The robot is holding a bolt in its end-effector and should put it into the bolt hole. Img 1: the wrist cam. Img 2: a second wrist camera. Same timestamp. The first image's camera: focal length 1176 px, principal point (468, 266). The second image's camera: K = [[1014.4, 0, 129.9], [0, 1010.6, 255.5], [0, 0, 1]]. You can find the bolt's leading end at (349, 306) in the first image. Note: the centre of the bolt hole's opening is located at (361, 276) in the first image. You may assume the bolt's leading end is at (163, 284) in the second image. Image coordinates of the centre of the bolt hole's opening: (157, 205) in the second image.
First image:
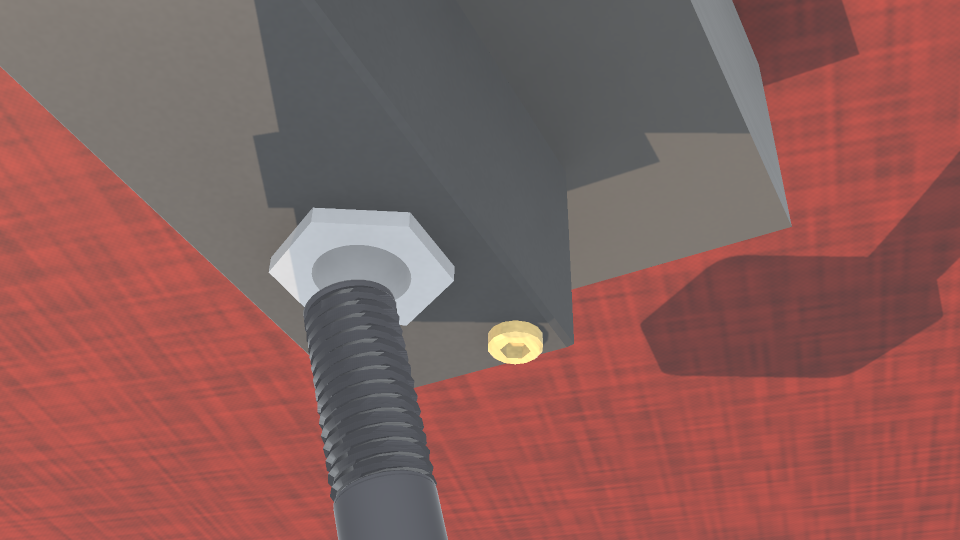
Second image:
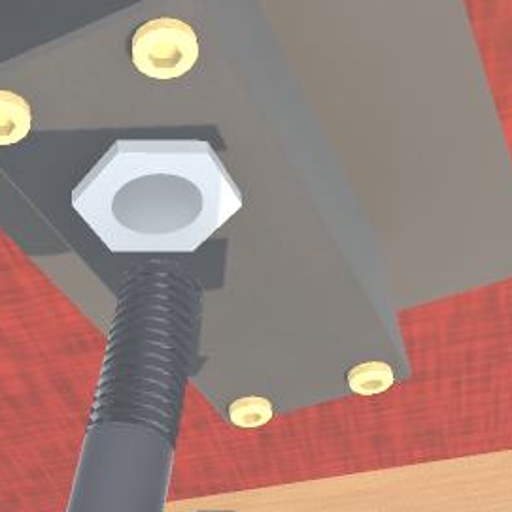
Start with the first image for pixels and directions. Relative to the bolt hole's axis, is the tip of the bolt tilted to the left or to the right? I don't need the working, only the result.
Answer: left

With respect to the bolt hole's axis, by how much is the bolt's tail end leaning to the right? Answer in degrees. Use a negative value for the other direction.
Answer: 13
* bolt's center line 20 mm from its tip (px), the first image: (380, 475)
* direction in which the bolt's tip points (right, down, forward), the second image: [0.18, -0.76, 0.62]
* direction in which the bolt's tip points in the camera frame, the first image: [-0.21, -0.77, 0.60]
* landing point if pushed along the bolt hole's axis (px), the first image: (355, 246)
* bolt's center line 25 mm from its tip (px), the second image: (124, 469)

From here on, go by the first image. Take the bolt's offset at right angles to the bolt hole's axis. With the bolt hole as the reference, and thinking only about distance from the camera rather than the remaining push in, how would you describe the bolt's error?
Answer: Closer to the camera than the target

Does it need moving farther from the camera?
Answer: Yes.
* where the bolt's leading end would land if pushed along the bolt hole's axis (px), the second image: (159, 232)
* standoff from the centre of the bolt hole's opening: 8 mm
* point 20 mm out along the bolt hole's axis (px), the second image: (168, 342)
